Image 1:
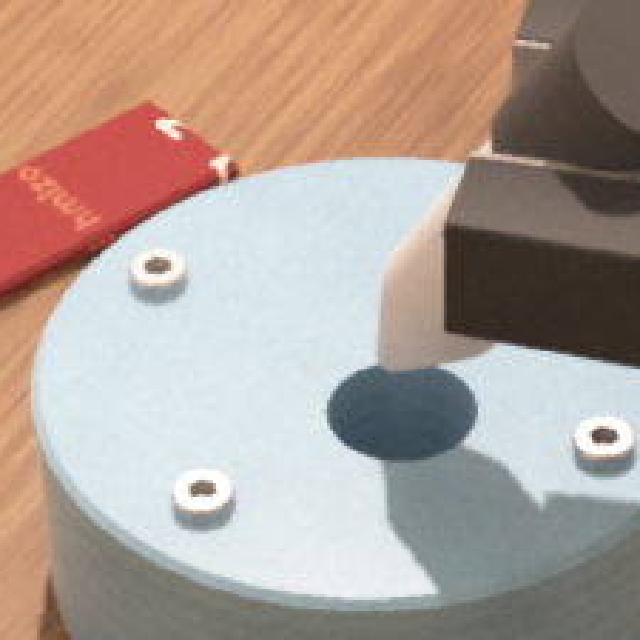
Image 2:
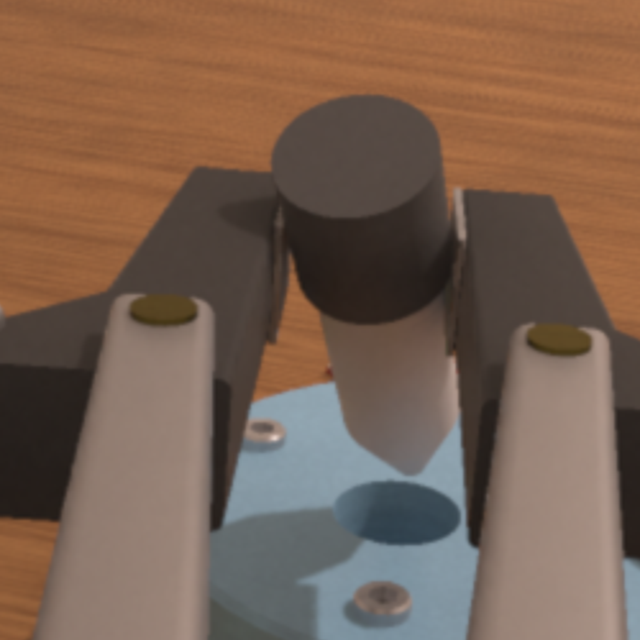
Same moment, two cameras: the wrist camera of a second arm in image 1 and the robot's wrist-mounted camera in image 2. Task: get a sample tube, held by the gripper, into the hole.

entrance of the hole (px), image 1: (402, 410)
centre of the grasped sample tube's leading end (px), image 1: (391, 357)
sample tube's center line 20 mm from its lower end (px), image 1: (491, 246)
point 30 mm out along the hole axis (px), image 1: (397, 141)
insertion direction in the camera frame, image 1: [0.04, 0.71, 0.71]
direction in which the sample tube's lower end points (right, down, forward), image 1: [-0.40, 0.40, 0.82]
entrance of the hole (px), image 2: (397, 511)
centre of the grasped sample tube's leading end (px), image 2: (411, 464)
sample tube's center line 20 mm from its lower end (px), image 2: (391, 353)
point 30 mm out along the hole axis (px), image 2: (421, 249)
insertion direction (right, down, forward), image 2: [-0.10, 0.96, 0.27]
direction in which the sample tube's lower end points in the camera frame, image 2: [0.06, 0.69, 0.72]
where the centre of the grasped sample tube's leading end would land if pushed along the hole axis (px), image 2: (407, 507)
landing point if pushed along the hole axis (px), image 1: (392, 401)
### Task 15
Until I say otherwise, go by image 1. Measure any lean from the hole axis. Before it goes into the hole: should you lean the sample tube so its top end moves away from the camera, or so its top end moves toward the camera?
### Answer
away
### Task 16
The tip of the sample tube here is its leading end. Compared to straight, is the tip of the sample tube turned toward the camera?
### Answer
No
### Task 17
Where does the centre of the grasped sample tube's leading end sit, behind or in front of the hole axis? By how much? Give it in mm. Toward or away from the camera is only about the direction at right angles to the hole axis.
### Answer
1.3 mm behind
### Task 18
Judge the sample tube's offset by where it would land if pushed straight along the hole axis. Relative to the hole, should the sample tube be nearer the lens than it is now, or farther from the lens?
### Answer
Nearer
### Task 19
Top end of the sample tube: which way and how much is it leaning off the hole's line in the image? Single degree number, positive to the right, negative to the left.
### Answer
26°
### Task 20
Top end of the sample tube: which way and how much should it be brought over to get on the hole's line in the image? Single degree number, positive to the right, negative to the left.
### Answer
-26°
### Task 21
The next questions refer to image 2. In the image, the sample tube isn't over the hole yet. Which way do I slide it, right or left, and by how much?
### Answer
Left, 1.0 mm
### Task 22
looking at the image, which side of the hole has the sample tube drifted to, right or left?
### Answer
right
